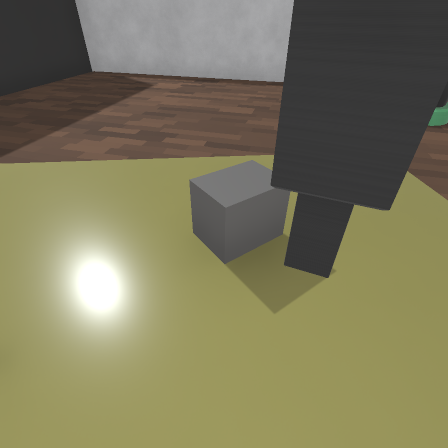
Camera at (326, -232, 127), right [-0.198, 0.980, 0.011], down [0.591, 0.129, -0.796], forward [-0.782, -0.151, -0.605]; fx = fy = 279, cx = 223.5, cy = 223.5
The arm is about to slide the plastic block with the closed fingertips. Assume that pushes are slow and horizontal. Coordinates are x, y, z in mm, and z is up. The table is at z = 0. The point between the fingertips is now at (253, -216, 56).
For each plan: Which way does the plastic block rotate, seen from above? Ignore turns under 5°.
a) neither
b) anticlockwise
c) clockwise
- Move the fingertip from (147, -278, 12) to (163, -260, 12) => a
